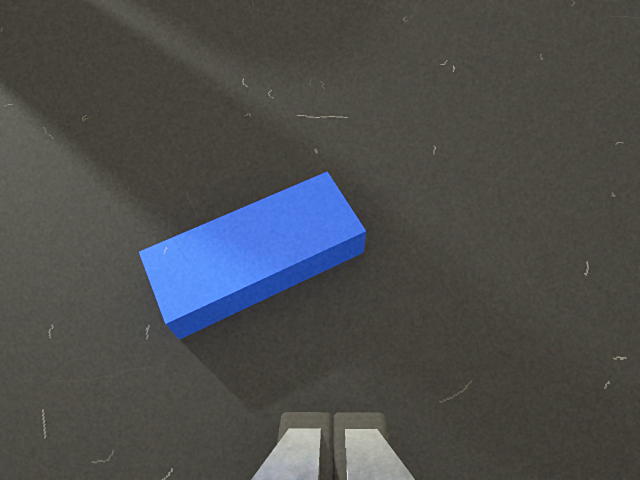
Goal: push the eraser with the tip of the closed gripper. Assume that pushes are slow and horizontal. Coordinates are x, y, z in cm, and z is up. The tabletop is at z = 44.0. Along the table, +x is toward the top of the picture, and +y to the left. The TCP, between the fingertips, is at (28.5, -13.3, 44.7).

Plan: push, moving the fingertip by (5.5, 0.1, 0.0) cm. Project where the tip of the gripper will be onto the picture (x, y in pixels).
(326, 219)

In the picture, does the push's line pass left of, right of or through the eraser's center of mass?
Right of it

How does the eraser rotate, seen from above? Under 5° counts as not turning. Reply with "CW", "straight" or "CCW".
CCW

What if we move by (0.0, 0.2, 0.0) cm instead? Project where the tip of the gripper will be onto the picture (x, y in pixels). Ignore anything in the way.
(325, 429)

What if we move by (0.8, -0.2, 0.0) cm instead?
(342, 390)

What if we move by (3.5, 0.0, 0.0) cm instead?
(331, 285)
